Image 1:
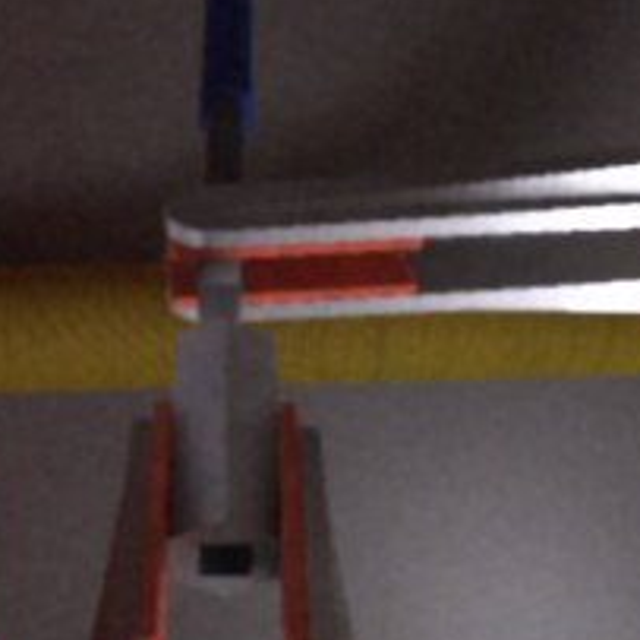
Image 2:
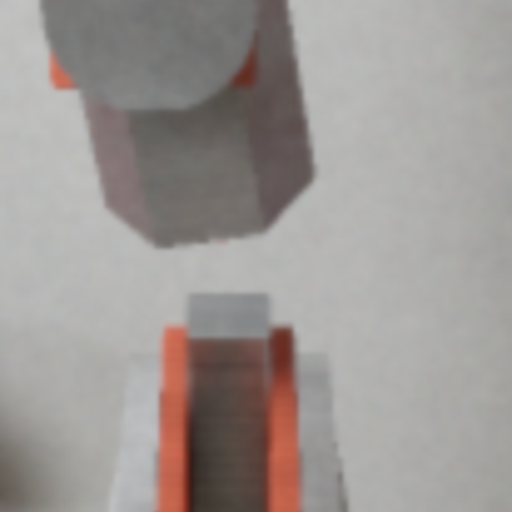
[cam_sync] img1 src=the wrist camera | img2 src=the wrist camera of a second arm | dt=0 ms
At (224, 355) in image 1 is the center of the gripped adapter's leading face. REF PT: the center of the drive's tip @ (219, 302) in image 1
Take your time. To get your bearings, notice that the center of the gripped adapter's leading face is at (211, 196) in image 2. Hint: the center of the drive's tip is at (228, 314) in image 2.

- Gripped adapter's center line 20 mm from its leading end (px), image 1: (224, 471)
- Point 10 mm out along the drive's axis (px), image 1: (218, 344)
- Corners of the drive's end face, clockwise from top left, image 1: (197, 283), (242, 283), (241, 320), (197, 319)
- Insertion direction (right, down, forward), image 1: [0.01, -0.57, 0.82]
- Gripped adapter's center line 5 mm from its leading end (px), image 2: (199, 136)
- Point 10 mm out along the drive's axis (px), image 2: (228, 199)
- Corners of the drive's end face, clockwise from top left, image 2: (187, 292), (269, 292), (271, 337), (186, 337)
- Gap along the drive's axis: 11 mm
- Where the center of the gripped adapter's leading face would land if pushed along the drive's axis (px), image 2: (211, 320)
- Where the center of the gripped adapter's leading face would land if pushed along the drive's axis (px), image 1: (225, 309)
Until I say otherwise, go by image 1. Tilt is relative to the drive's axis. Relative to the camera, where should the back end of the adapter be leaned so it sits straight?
Toward the camera
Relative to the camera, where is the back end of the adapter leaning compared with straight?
Away from the camera
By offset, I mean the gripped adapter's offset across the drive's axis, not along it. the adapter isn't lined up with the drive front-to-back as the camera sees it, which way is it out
back, away from the camera
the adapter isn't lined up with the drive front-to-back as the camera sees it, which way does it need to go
forward, toward the camera
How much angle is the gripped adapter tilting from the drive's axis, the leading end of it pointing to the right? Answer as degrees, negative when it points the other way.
-1
